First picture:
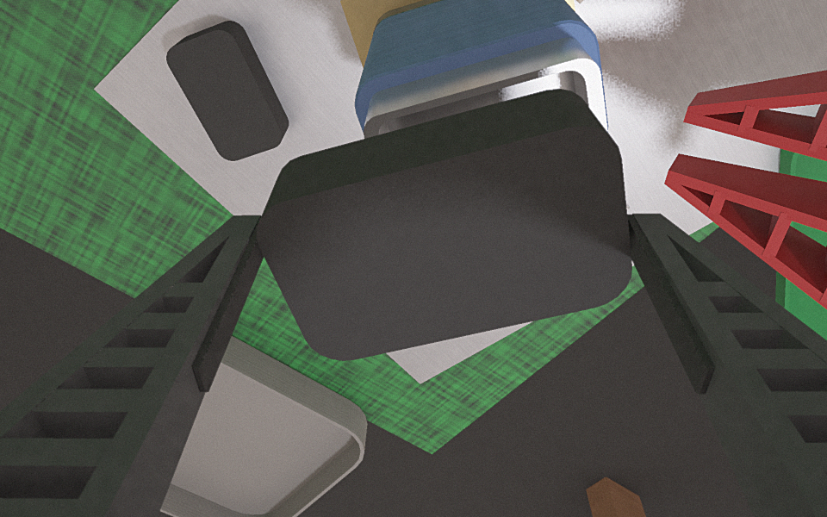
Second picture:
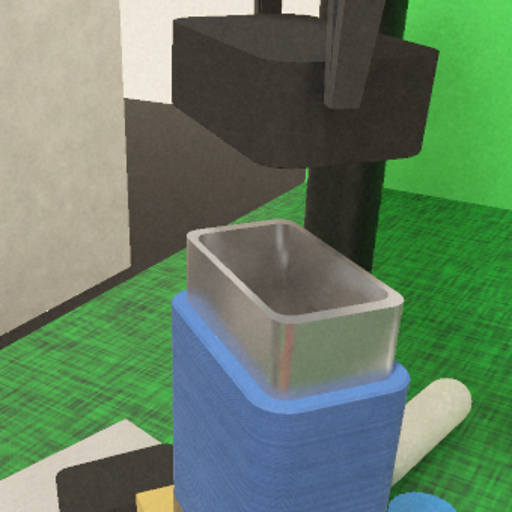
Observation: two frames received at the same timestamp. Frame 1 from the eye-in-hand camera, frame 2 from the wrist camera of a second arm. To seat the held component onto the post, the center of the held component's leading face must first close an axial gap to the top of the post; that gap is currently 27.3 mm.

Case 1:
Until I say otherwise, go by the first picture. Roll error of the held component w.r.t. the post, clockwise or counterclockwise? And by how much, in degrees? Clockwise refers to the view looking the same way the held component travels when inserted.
clockwise, 1 deg
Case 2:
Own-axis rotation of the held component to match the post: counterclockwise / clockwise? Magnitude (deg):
counterclockwise, 1 deg
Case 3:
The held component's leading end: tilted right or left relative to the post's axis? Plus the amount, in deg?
left, 2 deg
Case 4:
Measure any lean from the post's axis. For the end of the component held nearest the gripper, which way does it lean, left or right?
right
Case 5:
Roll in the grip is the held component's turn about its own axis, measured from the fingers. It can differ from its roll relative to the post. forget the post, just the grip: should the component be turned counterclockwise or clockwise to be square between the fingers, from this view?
clockwise
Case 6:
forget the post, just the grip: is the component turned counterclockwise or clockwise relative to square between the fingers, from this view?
counterclockwise
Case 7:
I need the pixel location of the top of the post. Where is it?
(488, 148)
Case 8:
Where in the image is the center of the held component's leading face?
(443, 206)
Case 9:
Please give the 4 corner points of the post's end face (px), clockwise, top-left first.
(357, 120), (598, 53), (612, 174), (396, 227)
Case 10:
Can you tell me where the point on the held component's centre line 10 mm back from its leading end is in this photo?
(446, 233)
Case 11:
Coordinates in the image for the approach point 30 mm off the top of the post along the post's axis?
(501, 214)
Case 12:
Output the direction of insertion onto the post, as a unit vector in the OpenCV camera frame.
[0.02, -0.56, 0.83]
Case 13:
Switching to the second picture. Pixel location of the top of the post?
(284, 263)
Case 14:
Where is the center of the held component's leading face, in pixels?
(283, 124)
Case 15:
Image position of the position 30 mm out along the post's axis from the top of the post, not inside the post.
(294, 122)
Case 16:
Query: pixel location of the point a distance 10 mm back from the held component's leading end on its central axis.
(287, 74)
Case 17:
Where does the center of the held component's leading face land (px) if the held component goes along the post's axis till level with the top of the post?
(275, 245)
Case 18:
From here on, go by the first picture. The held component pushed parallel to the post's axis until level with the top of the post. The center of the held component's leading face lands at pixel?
(440, 148)
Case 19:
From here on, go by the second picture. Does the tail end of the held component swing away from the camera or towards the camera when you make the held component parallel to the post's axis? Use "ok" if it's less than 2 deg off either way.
ok
